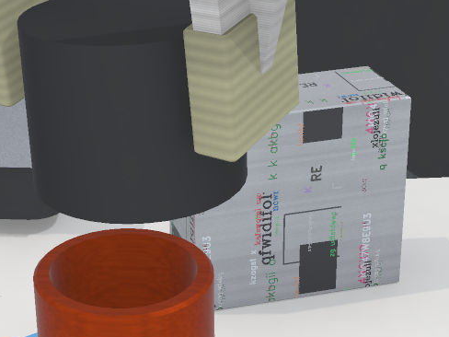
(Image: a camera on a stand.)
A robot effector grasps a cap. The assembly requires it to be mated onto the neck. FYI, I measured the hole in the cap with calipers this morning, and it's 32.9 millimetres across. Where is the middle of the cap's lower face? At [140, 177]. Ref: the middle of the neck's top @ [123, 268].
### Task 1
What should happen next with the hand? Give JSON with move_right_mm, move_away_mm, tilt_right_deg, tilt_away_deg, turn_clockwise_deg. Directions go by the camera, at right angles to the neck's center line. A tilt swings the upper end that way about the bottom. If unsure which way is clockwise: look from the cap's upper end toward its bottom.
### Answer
{"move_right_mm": -3.7, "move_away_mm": -3.8, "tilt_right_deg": 2, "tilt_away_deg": -1, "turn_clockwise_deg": 0}

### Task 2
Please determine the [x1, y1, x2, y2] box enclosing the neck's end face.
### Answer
[36, 228, 209, 315]

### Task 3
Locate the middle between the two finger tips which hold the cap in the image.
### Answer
[132, 102]

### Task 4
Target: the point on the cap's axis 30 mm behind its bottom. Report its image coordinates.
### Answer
[129, 13]

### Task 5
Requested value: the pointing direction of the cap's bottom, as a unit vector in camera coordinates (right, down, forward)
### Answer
[0.08, 0.93, 0.36]

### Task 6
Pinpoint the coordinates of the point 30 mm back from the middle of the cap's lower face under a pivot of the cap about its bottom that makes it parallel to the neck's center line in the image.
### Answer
[134, 14]

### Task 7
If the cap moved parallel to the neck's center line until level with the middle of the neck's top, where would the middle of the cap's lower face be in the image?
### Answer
[142, 257]
